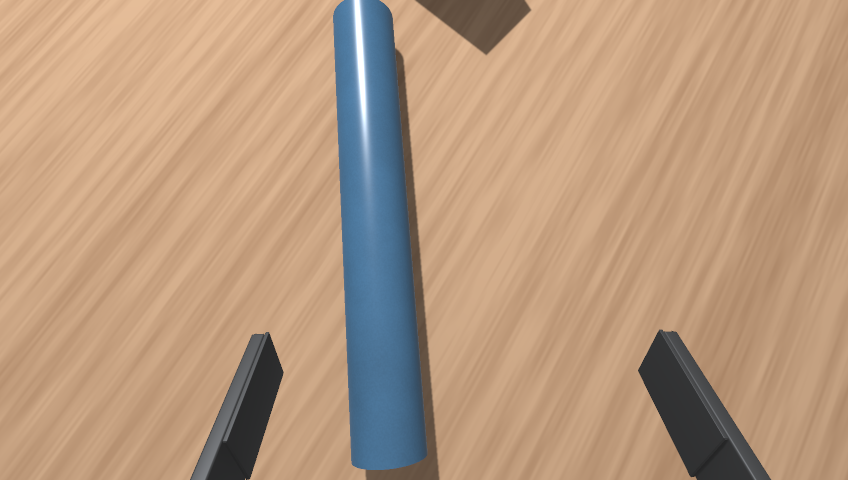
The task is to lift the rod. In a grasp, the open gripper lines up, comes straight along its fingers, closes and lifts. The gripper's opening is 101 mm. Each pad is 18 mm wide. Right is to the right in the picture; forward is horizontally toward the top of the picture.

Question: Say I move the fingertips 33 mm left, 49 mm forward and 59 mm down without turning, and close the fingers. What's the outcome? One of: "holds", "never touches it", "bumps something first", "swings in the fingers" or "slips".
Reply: holds

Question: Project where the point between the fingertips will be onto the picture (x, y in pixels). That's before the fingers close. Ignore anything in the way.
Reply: [374, 230]

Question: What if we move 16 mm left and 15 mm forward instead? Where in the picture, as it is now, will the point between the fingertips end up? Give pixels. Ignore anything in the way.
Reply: [402, 297]

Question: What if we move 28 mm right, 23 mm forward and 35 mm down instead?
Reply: [528, 282]

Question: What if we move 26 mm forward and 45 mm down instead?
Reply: [450, 277]

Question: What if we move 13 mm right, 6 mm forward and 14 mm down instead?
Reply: [500, 329]

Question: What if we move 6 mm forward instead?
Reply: [461, 328]

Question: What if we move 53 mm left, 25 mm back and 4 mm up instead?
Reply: [255, 455]

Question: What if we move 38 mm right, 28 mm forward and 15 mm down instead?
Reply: [572, 258]

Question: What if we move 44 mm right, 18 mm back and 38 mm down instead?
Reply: [577, 400]
